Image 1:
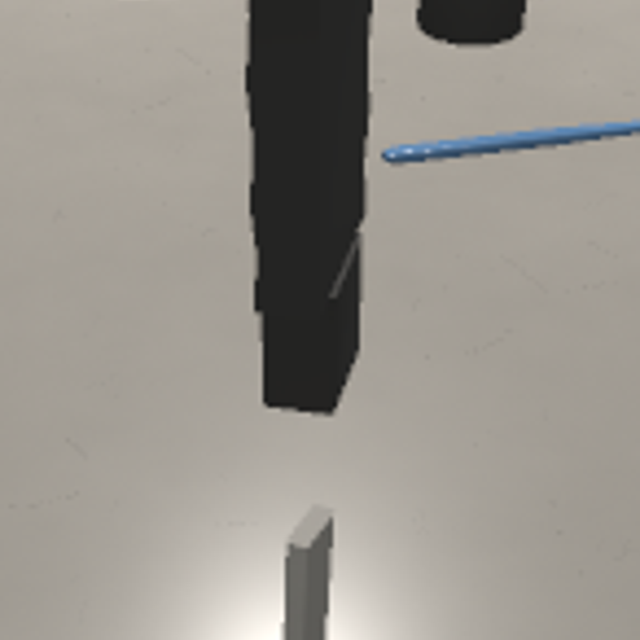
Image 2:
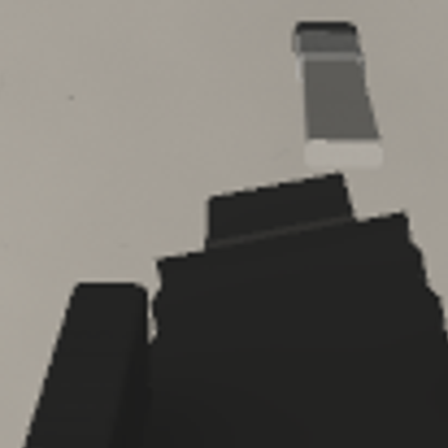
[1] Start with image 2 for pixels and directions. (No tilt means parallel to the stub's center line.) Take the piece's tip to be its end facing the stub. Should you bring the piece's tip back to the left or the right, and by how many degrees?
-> The right, 2°

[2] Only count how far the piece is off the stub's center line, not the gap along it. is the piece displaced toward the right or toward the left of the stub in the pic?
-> toward the left

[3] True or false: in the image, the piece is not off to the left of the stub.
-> False

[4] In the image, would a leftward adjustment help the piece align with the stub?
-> No

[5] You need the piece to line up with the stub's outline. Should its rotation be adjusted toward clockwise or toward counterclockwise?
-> It should be adjusted toward clockwise.

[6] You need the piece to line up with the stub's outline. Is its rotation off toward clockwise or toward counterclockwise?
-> It's off toward counterclockwise.

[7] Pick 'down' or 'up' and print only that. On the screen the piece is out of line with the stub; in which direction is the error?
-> down

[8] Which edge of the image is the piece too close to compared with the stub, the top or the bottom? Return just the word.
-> bottom
